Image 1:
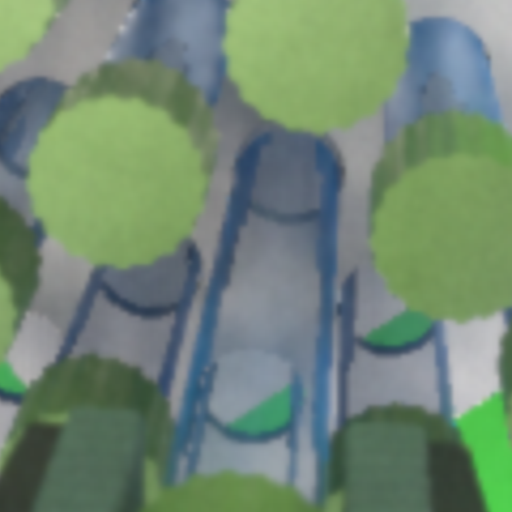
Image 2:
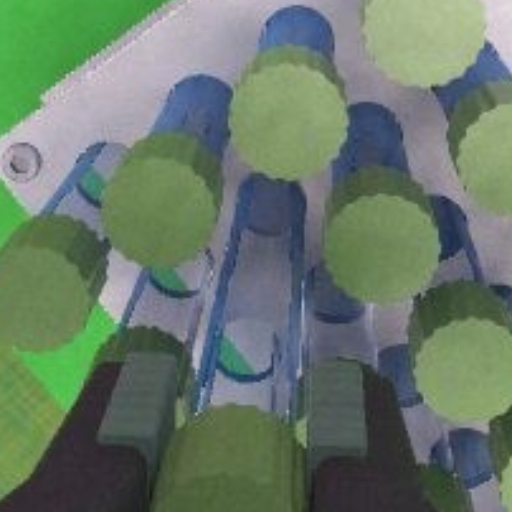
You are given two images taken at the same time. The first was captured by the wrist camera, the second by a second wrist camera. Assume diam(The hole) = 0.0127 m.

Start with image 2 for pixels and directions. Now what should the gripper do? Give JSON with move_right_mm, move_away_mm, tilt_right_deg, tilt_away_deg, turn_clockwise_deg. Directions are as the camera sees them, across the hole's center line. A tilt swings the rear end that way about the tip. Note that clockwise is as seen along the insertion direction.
{"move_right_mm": -0.1, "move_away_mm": 0.2, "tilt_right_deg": 0, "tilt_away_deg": 0, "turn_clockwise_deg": 0}
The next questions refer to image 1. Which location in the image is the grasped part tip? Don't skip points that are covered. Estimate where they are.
(287, 176)
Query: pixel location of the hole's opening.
(289, 171)
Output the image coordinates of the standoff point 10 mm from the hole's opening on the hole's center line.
(285, 199)
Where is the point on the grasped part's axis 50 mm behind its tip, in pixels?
(263, 351)
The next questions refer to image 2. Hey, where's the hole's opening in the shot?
(271, 202)
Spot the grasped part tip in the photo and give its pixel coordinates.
(271, 203)
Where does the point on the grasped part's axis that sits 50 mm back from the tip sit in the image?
(255, 320)
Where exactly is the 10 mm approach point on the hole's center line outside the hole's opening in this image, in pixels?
(268, 221)
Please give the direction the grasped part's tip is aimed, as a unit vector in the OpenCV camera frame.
[0.03, -0.25, 0.97]
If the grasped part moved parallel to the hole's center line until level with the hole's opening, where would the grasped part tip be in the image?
(271, 201)
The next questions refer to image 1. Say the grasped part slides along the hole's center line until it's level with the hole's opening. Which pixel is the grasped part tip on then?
(288, 173)
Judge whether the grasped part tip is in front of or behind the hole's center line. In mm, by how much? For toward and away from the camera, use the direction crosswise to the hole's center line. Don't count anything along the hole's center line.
Behind, 0.2 mm
